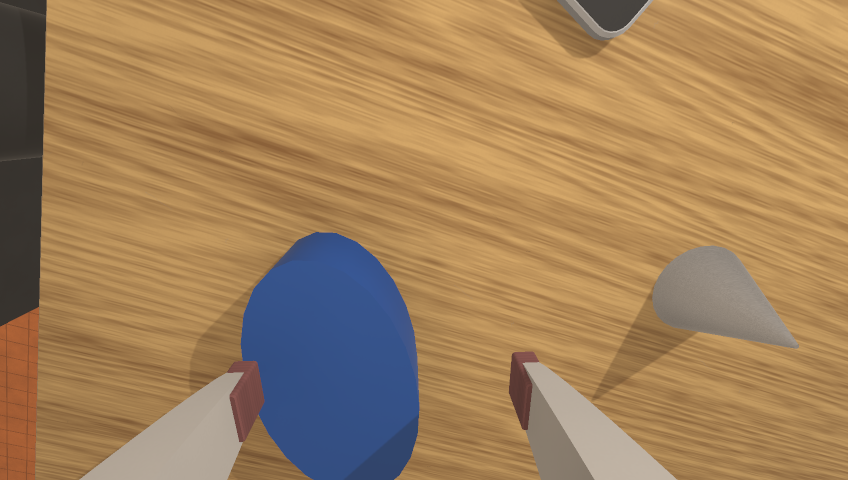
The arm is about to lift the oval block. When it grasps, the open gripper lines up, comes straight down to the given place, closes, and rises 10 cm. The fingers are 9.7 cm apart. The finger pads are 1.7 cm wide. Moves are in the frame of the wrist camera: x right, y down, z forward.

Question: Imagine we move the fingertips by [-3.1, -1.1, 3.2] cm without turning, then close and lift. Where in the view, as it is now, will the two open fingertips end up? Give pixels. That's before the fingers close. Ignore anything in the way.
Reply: [226, 331] and [430, 325]

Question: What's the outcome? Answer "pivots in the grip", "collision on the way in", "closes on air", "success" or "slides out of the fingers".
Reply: success

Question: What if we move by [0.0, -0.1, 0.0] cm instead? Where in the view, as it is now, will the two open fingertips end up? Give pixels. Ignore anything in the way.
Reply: [261, 379] and [509, 370]

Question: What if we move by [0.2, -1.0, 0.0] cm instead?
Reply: [267, 354] and [515, 346]
